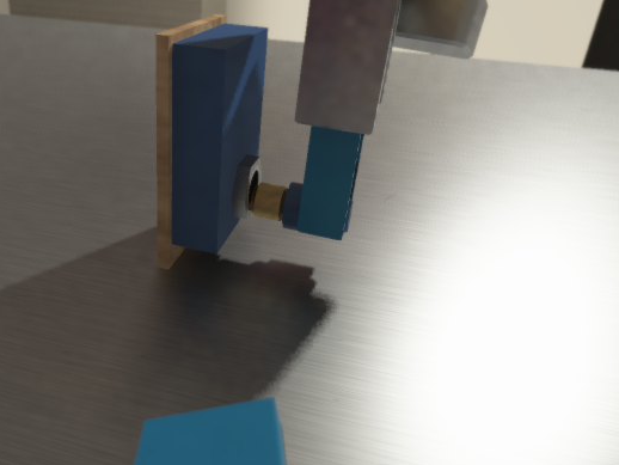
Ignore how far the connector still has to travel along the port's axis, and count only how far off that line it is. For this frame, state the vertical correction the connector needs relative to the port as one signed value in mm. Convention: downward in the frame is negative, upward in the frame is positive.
+4.1 mm
